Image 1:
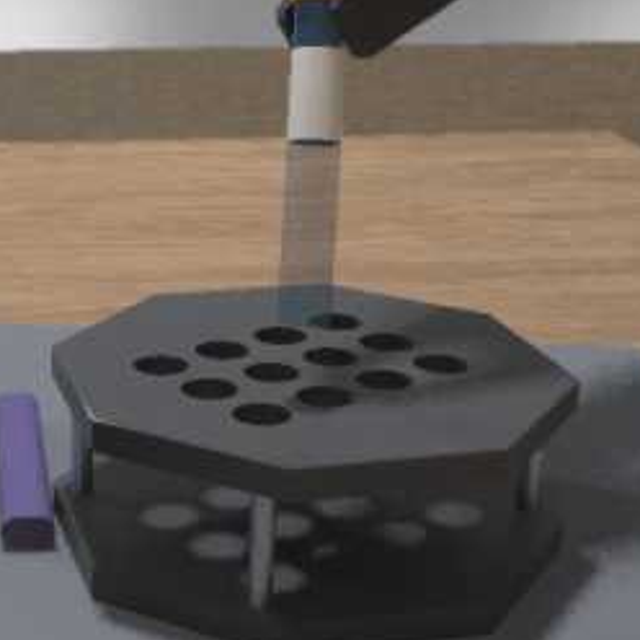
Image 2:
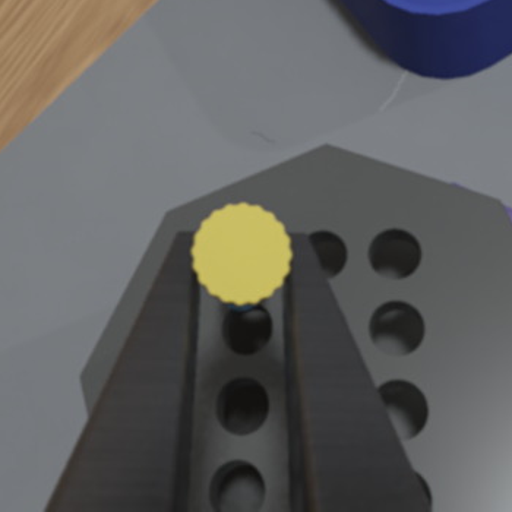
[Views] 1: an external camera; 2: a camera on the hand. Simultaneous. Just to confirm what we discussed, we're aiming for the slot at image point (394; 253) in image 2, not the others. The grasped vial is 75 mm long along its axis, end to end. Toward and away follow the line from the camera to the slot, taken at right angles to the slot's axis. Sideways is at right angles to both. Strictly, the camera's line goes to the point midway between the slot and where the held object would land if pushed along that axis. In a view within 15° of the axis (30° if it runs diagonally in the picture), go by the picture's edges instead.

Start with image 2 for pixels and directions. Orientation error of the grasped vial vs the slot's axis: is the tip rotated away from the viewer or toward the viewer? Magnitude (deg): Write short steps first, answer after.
If it were straight, the grasped vial would be seen about 23° from end-on
It's seen about 3° from end-on
Its tail end leans 23 - 3 = 20° toward the viewer, so its tip points away from the viewer
=> away, 20 degrees
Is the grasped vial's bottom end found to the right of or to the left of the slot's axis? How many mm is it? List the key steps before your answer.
Tip at (241, 285), slot at (394, 253)
Gap along the axis ≈ 16.0 mm
Pushed straight in, it lands at (258, 307)
Its miss has a component of 145.7 px to the left
Scale that way ≈ 4.31 px/mm
Offset = 145.7 / 4.31 = 33.8 mm
=> left, 33.8 mm
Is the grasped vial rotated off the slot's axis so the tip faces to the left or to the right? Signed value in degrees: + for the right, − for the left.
-6
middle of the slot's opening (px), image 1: (161, 365)
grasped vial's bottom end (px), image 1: (303, 324)
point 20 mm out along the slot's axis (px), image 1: (162, 277)
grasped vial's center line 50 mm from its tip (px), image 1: (317, 80)
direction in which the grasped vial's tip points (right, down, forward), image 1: [-0.06, 1.00, -0.01]
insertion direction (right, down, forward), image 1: [-0.01, 0.94, 0.34]
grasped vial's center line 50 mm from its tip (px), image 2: (241, 267)
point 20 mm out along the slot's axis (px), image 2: (384, 220)
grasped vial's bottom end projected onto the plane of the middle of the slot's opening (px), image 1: (299, 397)
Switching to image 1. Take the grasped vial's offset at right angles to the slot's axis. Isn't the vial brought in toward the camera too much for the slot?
Yes
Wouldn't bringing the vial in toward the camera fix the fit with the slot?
No
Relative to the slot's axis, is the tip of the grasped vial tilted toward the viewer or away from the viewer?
toward
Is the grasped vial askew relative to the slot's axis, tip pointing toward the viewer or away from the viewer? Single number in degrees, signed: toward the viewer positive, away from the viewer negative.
+21
